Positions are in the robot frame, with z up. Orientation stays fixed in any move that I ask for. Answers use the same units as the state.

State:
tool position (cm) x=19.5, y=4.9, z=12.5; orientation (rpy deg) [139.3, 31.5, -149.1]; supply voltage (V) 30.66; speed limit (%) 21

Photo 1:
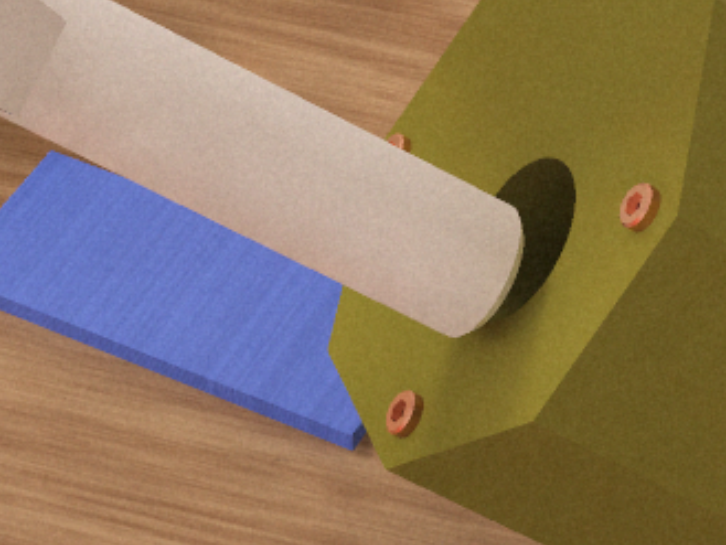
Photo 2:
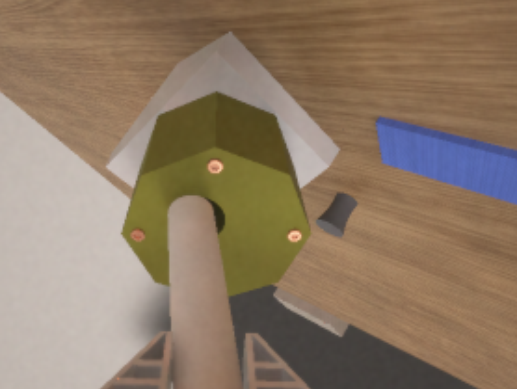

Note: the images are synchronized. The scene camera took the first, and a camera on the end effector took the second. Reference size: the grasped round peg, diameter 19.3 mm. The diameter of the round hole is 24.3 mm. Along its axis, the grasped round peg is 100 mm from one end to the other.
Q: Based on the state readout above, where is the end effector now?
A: x=19.5, y=4.9, z=12.5
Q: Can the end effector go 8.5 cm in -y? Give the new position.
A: x=19.5, y=-3.6, z=12.5
